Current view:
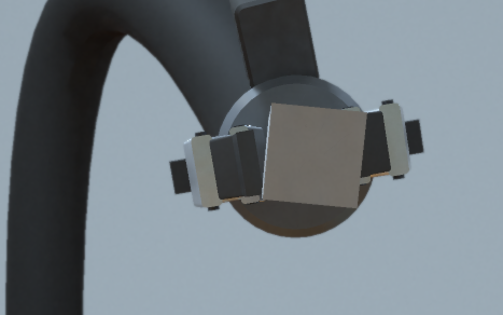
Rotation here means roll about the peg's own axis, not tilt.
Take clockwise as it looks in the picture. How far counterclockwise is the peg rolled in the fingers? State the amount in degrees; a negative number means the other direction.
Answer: -15
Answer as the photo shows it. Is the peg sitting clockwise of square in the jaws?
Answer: yes
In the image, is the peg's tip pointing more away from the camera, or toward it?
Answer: toward
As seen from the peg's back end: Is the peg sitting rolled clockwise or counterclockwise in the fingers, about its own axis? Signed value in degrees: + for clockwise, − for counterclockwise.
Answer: -15
